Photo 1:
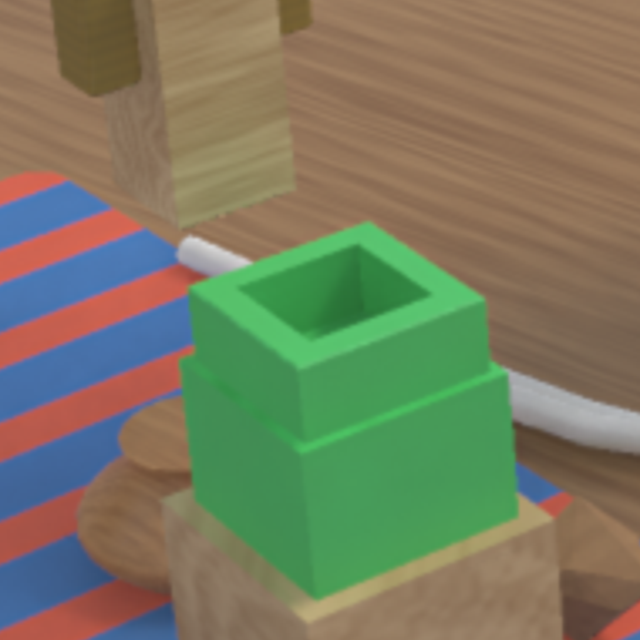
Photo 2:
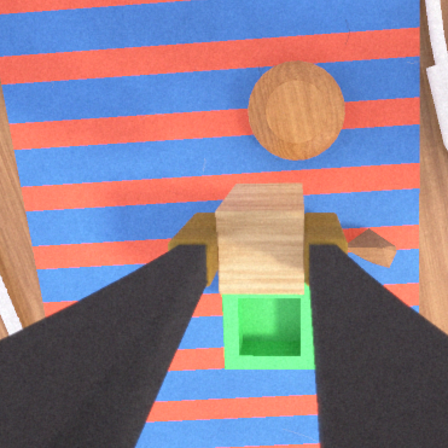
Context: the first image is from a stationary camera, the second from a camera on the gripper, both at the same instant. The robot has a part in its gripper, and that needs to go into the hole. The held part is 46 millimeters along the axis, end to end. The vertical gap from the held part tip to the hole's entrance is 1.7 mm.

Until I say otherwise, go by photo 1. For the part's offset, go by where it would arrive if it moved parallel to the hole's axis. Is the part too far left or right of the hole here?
left
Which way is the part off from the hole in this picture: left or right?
left
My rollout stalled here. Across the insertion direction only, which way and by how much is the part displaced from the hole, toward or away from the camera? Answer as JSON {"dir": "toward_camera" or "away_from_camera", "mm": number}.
{"dir": "away_from_camera", "mm": 38}
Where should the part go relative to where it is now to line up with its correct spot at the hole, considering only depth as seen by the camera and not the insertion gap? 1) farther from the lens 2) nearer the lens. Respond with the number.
2
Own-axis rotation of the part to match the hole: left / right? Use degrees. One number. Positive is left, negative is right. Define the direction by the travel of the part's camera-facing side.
0
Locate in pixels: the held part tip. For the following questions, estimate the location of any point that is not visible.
(204, 188)
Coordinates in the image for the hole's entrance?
(334, 291)
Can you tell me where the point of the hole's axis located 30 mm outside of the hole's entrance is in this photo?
(318, 120)
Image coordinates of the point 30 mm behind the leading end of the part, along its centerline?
(186, 24)
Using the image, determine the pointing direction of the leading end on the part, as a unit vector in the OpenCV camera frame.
[0.06, 0.90, 0.43]
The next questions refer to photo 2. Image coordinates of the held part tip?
(269, 215)
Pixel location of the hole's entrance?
(269, 327)
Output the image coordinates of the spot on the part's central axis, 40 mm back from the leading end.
(262, 247)
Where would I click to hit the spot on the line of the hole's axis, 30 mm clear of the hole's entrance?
(264, 368)
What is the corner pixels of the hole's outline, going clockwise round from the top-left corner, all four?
(237, 298), (300, 298), (300, 356), (239, 355)
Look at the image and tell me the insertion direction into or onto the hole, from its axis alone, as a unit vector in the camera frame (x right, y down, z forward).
[0.02, -0.25, 0.97]
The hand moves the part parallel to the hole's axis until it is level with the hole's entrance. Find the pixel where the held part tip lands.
(270, 214)
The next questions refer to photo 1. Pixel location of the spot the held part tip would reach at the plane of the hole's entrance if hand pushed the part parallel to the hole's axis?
(205, 197)
